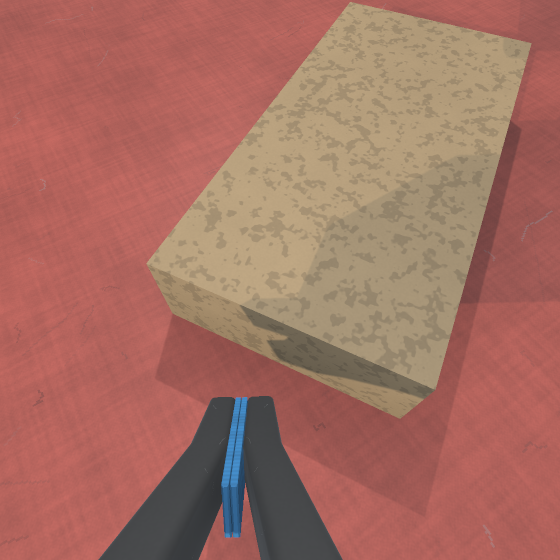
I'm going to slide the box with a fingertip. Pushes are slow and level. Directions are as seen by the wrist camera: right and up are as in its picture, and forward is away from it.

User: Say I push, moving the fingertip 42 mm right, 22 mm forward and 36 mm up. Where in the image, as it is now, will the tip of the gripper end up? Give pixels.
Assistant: (373, 288)

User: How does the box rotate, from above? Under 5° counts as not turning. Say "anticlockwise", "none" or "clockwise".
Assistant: anticlockwise

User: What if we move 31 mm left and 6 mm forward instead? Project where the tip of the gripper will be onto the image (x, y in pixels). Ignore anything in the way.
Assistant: (140, 410)

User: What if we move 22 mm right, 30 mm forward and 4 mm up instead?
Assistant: (310, 377)
